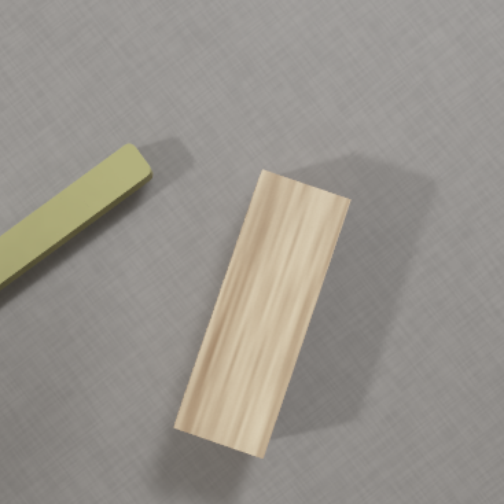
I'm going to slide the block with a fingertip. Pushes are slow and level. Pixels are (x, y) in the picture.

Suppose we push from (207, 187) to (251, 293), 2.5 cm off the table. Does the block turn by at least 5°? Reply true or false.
true
